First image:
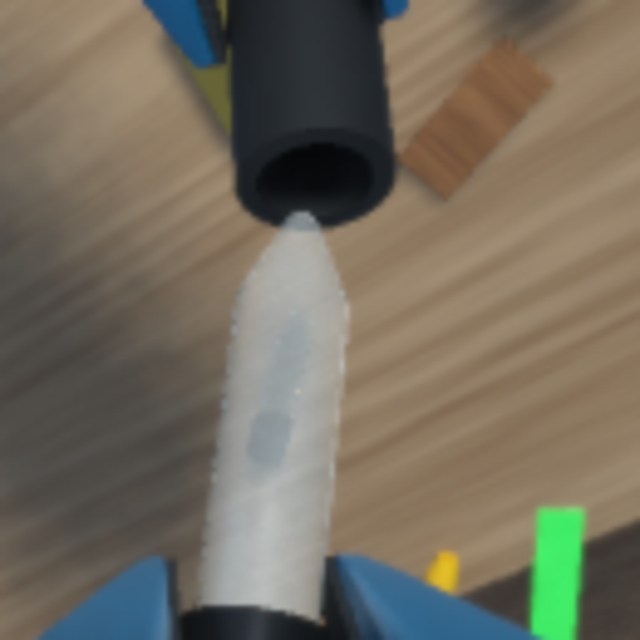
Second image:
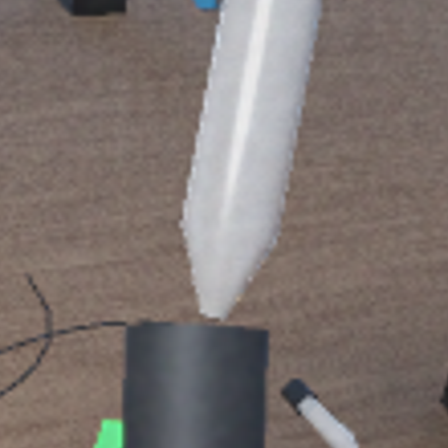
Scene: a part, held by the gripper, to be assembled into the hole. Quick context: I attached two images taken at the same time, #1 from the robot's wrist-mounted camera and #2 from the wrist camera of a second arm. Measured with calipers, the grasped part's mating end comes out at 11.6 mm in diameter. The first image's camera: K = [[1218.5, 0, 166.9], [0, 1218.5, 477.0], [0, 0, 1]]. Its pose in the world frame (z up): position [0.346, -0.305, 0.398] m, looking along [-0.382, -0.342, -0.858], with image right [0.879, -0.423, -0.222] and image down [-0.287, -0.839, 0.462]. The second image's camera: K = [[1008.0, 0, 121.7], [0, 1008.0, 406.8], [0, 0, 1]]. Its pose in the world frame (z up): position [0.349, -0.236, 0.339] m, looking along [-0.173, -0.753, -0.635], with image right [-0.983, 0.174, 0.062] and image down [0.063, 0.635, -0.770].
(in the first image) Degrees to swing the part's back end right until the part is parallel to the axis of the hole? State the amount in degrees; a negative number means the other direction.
9
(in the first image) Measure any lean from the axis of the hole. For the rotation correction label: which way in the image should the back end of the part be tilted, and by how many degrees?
Right, 9°
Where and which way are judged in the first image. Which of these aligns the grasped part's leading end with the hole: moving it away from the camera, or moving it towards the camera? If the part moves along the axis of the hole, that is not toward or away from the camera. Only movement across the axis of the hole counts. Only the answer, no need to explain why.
Towards
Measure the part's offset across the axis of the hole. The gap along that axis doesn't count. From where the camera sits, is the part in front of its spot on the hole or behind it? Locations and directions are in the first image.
behind
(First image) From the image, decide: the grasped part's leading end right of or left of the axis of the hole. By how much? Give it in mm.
Left, 1.6 mm
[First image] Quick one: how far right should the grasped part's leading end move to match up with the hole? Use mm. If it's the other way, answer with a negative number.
1.6
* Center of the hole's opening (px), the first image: (314, 182)
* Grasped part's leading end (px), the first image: (302, 219)
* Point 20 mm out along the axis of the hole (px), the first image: (327, 349)
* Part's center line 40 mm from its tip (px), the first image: (261, 576)
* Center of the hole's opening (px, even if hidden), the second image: (196, 329)
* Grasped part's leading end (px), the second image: (213, 318)
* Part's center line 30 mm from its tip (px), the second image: (259, 72)
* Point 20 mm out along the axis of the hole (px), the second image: (201, 159)
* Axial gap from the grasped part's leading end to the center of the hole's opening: 1.7 mm
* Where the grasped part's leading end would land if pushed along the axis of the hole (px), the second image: (212, 332)
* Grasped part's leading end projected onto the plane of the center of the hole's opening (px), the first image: (301, 205)
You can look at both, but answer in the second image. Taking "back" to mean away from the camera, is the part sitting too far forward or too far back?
too far back
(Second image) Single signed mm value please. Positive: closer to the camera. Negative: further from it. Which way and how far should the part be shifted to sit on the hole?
3.6
